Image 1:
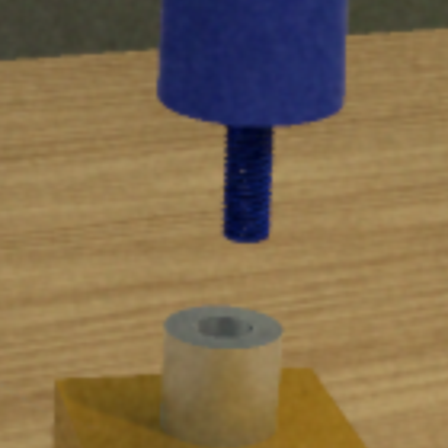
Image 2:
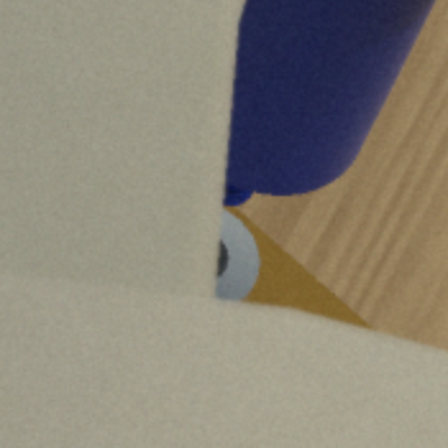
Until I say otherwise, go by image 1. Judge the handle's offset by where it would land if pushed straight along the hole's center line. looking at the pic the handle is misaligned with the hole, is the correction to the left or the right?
to the left
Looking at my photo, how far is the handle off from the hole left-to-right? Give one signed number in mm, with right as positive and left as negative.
+2.1 mm
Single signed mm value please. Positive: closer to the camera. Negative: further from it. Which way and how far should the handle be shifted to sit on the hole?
1.7
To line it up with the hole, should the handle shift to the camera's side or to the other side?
the camera's side
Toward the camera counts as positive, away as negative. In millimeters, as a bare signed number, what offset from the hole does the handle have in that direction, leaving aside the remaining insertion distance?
-1.7
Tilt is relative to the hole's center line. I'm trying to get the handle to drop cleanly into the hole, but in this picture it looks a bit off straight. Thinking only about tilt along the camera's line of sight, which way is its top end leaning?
Toward the camera
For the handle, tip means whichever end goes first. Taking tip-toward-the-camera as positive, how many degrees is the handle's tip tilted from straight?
-2.5 degrees
